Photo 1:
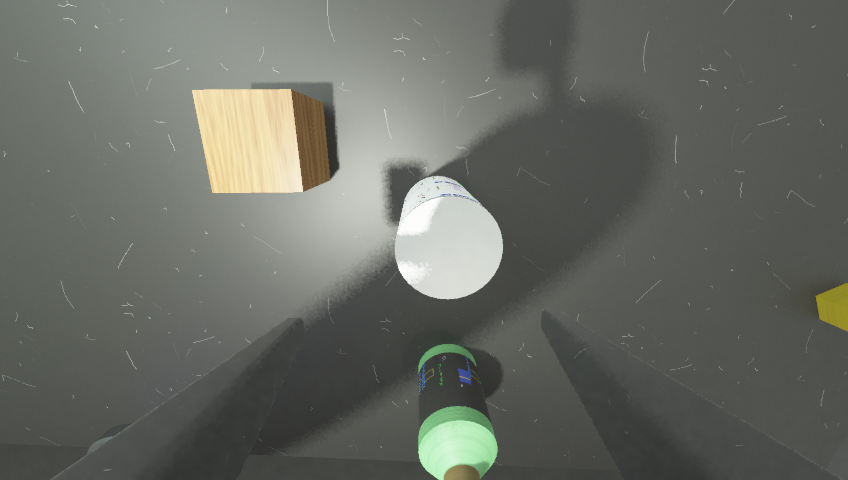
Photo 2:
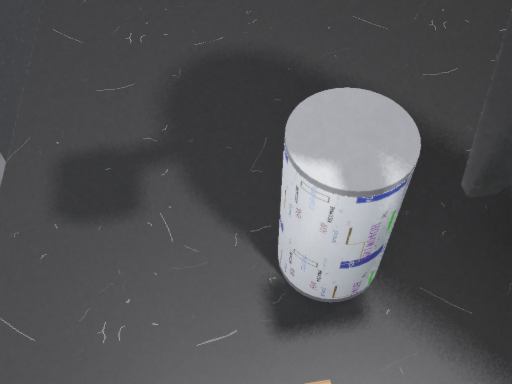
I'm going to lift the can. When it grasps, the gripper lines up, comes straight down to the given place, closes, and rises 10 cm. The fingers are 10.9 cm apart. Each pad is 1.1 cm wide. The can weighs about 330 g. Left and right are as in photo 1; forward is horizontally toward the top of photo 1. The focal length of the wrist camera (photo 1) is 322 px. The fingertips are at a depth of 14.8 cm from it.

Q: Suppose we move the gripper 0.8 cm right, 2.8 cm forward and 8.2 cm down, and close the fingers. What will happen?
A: It's held firmly, and lifts cleanly.

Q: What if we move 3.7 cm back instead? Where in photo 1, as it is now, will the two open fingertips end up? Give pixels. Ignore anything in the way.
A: (312, 393) and (533, 385)

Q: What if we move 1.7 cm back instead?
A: (307, 359) and (537, 351)
